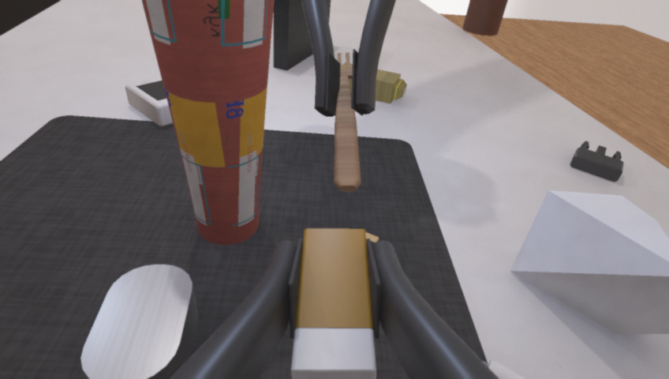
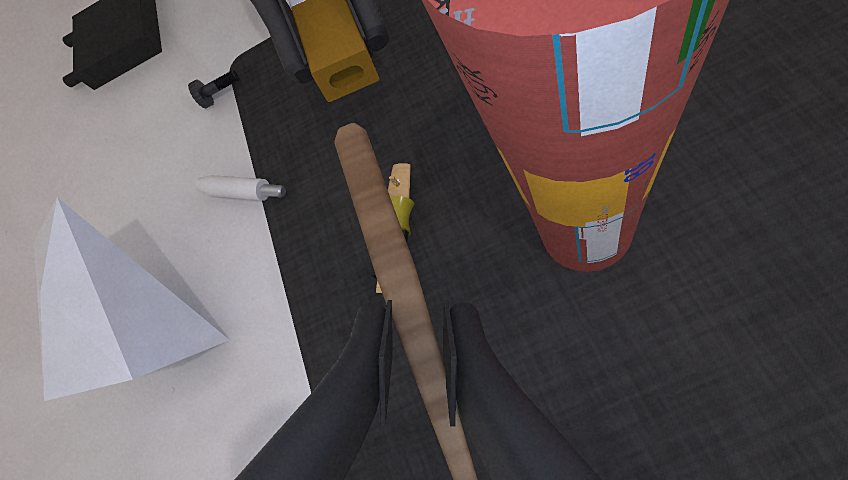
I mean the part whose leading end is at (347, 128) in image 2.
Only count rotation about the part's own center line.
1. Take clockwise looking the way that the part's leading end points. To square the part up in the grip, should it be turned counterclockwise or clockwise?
clockwise
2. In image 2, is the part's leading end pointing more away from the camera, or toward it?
away
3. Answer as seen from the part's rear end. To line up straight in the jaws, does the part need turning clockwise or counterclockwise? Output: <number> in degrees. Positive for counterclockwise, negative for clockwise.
-13
